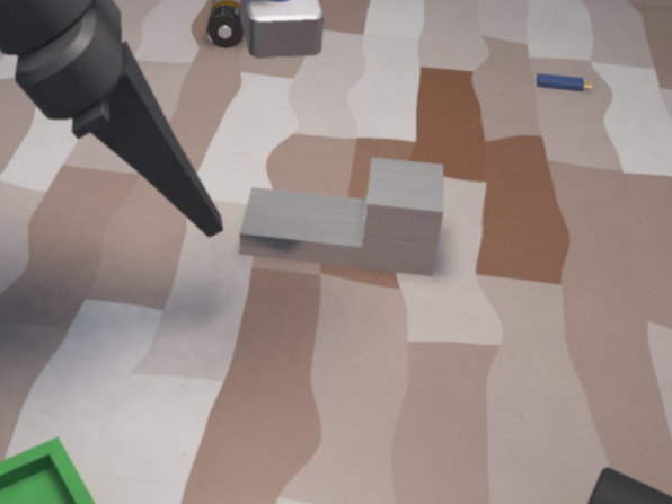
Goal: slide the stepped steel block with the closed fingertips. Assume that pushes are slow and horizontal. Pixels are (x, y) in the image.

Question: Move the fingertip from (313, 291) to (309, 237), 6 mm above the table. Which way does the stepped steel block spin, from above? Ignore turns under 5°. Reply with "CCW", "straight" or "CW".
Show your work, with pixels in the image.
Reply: In the image, it goes mostly up.
The center of mass is at (365, 220). Projected to the push's height, it's at (363, 237).
The push's line passes left of the center of mass.
Pushing up, left of the center of mass, turns it clockwise.
Answer: CW
